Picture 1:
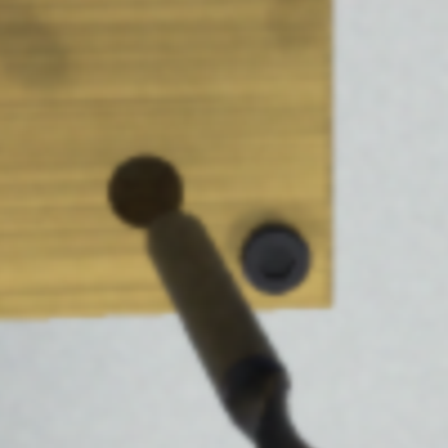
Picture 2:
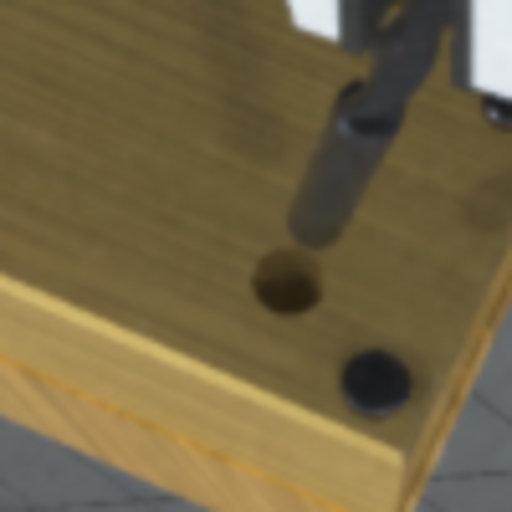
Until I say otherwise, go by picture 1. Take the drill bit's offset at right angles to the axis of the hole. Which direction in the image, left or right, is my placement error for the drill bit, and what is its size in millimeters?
Right, 1.8 mm
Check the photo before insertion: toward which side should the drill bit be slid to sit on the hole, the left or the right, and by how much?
The left, 1.8 mm
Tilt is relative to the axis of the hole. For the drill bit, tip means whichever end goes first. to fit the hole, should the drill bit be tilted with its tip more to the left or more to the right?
right
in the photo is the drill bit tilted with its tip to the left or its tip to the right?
left
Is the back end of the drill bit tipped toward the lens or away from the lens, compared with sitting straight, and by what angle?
Away from the lens, 7°
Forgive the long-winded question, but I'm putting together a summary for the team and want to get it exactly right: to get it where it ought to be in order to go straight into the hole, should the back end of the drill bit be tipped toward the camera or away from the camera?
Toward
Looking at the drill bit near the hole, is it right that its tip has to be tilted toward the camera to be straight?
No
